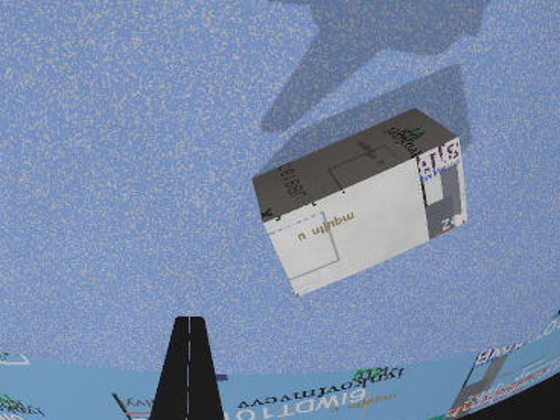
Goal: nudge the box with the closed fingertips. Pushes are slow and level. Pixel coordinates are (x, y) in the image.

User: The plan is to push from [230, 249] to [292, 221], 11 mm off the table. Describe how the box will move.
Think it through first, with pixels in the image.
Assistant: In the image, it goes mostly right.
The center of mass is at [362, 199]. Projected to the push's height, it's at [355, 190].
The push's line passes through the center of mass.
Pushing right, through the center of mass, slides it with almost no turn.
Answer: It slides along with almost no turn.
